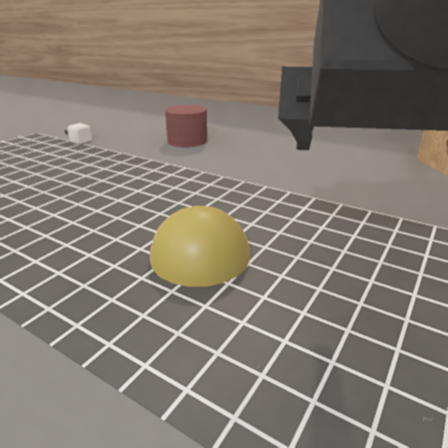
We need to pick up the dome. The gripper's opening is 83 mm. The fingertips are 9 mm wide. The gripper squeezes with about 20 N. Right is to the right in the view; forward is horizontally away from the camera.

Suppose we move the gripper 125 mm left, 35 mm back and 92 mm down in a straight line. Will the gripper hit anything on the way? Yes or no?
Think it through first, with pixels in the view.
Path of the gripper's tip: (376, 145) to (183, 295)
Height above the table: 82 mm to -9 mm
After 76 mm, a finger hits the dome at (206, 222).
Answer: Yes
